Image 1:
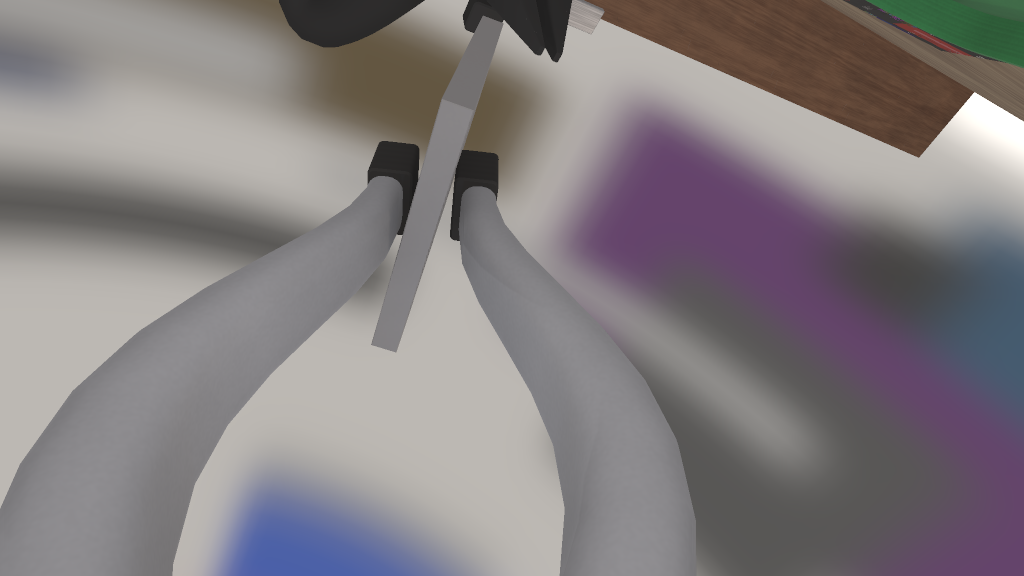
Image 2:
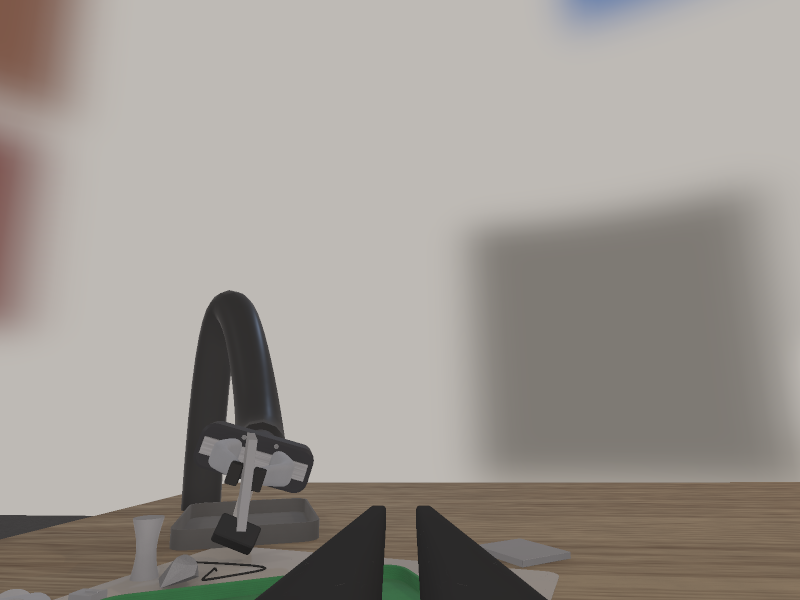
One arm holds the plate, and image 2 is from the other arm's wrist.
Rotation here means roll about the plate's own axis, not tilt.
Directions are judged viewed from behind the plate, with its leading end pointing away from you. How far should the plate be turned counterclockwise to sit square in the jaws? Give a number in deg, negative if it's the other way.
12
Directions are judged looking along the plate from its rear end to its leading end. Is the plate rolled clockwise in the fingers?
yes
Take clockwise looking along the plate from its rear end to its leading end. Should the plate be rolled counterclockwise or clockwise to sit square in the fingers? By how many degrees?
counterclockwise, 12 deg
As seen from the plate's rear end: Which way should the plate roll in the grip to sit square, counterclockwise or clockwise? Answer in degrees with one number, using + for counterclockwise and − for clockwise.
12
